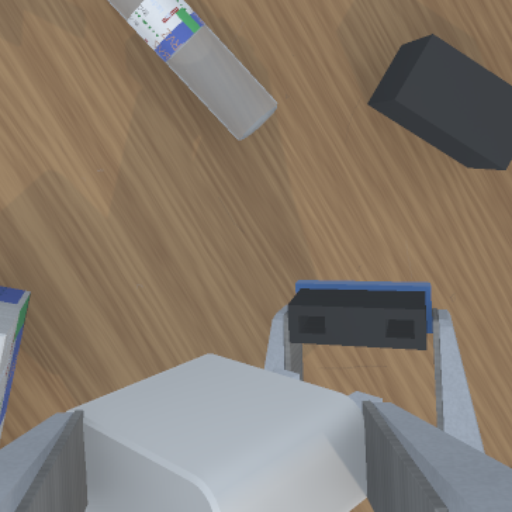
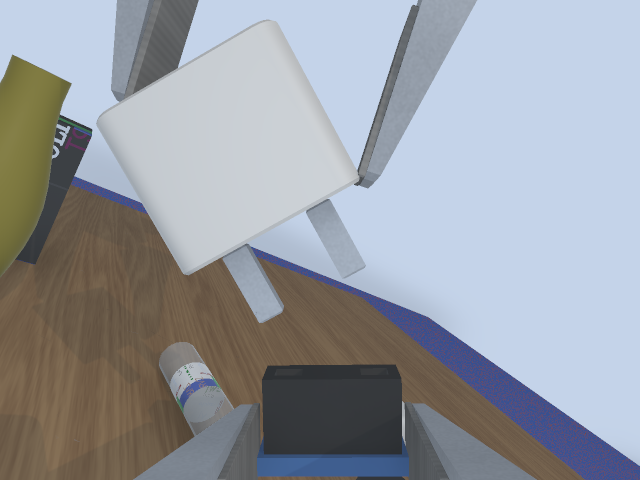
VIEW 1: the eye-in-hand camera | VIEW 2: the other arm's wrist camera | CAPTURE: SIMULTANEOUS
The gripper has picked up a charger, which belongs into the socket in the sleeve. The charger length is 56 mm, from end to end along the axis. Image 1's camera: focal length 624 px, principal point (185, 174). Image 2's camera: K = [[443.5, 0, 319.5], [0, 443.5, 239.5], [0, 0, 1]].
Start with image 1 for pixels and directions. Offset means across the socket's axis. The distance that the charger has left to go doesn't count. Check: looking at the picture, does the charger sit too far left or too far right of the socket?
Too far left
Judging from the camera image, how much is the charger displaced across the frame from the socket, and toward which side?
0.6 mm toward the left
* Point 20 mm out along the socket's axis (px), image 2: (330, 295)
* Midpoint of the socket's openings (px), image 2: (331, 371)
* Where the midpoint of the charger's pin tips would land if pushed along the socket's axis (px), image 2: (315, 384)
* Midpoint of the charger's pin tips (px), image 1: (328, 389)
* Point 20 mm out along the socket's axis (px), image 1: (345, 352)
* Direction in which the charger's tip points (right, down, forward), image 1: [0.75, -0.11, 0.65]
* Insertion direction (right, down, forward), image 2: [0.02, 1.00, 0.07]
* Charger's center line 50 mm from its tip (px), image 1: (158, 484)
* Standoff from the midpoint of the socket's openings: 21.9 mm
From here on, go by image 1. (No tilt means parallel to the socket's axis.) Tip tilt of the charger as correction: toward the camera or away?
As correction, the tip should be tilted 13° away from the camera.
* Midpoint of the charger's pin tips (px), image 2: (313, 294)
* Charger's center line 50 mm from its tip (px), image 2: (207, 104)
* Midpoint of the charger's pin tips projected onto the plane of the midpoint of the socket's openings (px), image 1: (340, 357)
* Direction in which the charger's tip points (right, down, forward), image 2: [0.48, 0.87, 0.08]
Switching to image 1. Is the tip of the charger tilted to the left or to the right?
The tip is tilted to the right.
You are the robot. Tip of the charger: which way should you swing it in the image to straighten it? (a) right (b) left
b
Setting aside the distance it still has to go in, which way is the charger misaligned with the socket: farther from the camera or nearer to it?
Farther
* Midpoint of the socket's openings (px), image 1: (354, 326)
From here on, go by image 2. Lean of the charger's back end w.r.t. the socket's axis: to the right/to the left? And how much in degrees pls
Left, 28°
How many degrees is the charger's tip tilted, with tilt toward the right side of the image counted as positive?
28°
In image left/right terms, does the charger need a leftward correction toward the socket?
No
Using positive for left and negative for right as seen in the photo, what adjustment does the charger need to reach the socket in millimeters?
-4.1 mm
